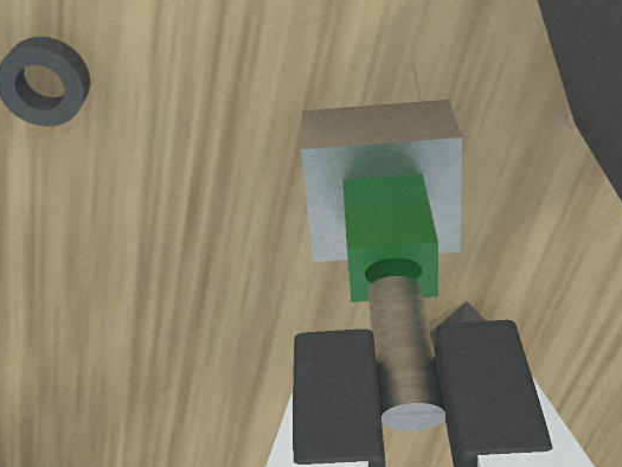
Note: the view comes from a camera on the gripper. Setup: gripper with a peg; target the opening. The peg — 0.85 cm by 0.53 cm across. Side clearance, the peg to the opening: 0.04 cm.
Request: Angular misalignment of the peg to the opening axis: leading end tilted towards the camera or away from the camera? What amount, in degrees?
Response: 0°

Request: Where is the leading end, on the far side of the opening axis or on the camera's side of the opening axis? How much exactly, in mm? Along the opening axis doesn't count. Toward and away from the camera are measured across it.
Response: 0 mm

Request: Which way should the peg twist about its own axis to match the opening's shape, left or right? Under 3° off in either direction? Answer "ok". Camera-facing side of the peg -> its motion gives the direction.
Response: ok
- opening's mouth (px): [393, 272]
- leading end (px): [394, 289]
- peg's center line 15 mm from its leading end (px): [404, 356]
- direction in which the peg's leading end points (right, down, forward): [0.00, -0.53, 0.85]
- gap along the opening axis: 4 mm
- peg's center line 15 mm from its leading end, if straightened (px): [403, 357]
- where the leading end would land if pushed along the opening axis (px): [392, 273]
